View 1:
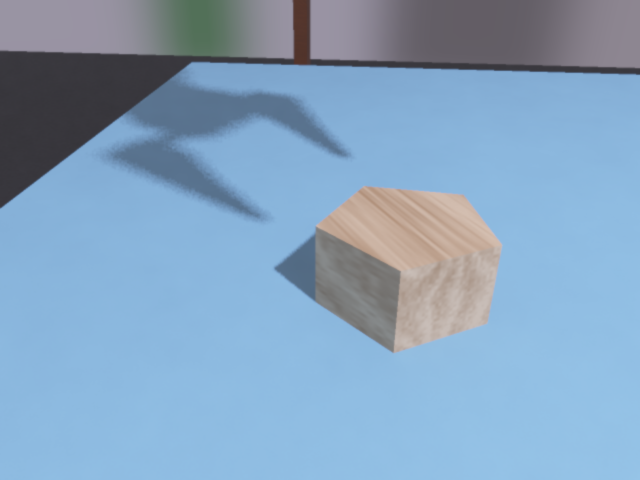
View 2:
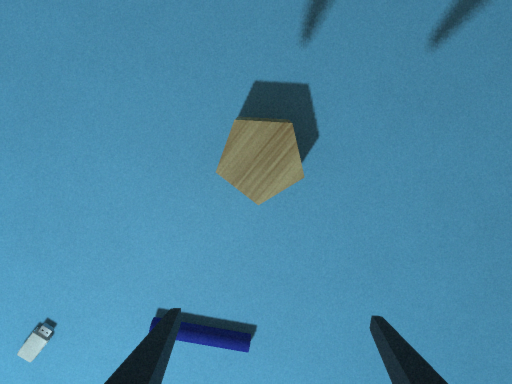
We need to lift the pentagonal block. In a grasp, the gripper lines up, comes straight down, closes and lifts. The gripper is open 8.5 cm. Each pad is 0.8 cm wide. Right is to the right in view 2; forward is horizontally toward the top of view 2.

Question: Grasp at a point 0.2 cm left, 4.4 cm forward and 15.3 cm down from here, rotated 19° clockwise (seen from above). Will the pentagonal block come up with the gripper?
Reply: Yes
